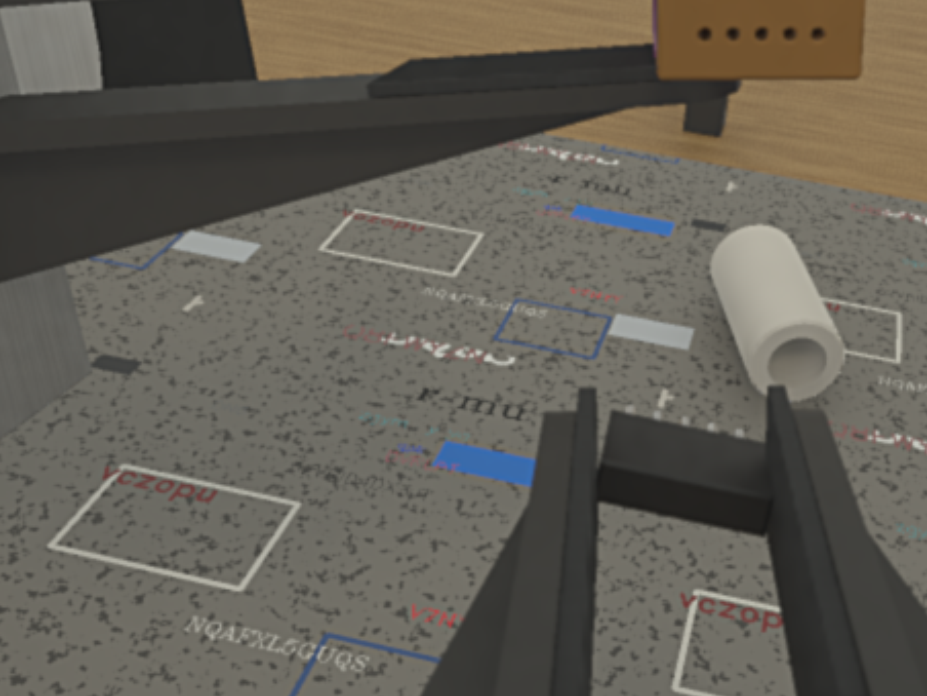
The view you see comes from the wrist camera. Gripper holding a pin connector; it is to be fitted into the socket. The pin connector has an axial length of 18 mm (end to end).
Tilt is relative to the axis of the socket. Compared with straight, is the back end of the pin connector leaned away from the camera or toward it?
Toward the camera

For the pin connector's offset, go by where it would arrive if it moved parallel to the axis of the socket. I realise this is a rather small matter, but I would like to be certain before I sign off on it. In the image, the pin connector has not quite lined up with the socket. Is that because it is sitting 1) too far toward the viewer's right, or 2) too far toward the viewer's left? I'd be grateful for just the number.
2

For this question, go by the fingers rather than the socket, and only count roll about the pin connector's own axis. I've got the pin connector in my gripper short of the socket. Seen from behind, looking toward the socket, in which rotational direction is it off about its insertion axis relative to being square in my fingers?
Clockwise

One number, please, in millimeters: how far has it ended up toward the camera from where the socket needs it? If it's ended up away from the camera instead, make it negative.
-31.4 mm

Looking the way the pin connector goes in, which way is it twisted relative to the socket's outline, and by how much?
Clockwise, 12°
